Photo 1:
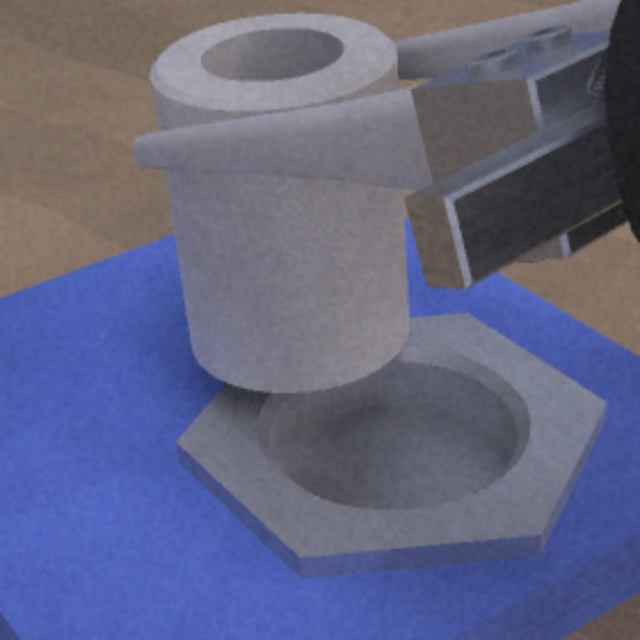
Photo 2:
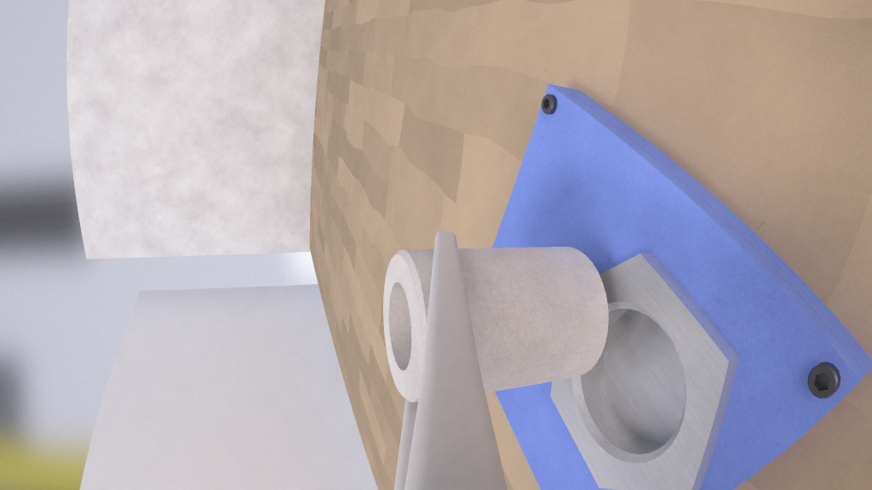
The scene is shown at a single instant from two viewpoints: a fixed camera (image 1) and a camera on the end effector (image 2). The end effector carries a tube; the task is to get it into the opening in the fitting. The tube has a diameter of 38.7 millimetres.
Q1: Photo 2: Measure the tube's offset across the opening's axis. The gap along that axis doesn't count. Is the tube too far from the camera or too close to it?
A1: Too far from the camera, by 14.5 mm.
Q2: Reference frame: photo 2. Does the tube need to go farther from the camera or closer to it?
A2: Closer to the camera, by 14.5 mm.
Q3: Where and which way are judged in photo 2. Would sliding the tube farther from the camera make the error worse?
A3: Yes
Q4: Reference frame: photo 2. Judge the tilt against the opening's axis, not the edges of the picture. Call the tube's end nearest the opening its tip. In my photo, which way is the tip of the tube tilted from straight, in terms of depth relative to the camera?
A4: Toward the camera
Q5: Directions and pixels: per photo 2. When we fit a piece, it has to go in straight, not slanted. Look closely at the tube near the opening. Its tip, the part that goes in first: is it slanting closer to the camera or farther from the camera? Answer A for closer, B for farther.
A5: A
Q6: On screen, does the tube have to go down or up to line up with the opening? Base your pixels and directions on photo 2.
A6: Down
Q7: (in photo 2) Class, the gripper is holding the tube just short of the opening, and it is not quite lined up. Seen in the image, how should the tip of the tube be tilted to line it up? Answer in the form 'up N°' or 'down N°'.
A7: up 2°
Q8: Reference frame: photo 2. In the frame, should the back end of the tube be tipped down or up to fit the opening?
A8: down
